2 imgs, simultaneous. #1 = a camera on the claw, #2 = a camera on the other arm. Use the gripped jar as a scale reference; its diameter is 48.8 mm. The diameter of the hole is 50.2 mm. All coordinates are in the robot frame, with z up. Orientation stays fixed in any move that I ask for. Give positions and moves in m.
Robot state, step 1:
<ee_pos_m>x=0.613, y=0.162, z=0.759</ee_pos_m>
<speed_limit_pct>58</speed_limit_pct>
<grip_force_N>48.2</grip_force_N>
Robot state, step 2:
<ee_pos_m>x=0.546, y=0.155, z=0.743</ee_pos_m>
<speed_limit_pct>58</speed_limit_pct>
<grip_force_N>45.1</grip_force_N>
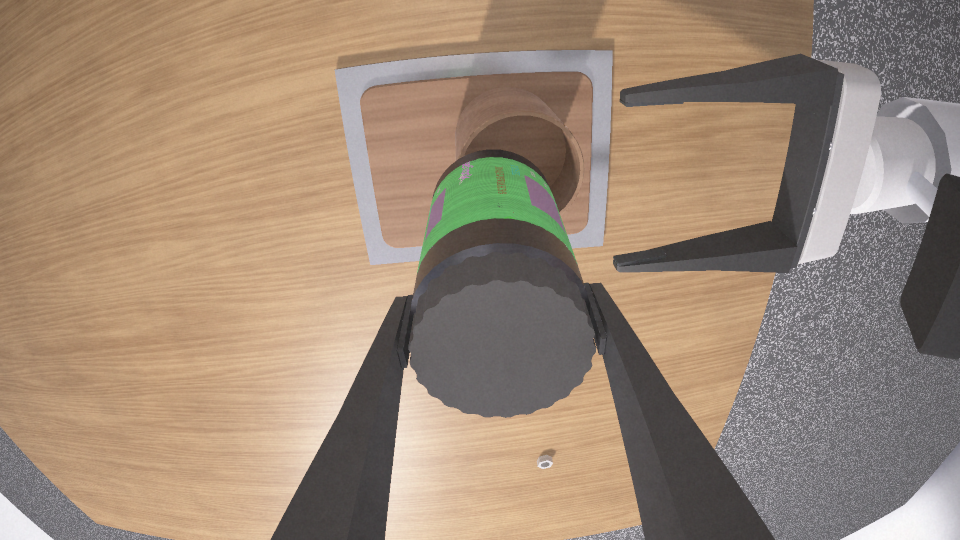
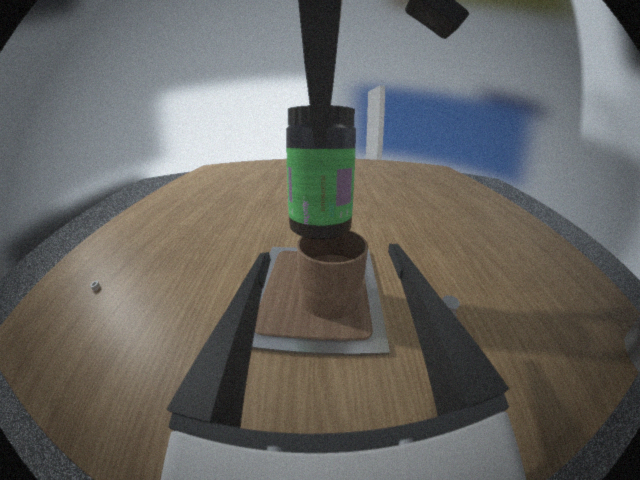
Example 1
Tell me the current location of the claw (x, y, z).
x=0.546, y=0.155, z=0.743
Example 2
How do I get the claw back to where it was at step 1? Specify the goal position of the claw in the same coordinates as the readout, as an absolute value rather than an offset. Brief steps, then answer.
Now at x=0.546, y=0.155, z=0.743
Move by x=0.067, y=0.007, z=0.016
x: 0.546 + 0.067 = 0.613
y: 0.155 + 0.007 = 0.162
z: 0.743 + 0.016 = 0.759
Final answer: x=0.613, y=0.162, z=0.759
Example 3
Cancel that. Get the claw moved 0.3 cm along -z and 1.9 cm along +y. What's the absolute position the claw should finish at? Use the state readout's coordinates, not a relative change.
x=0.546, y=0.174, z=0.740
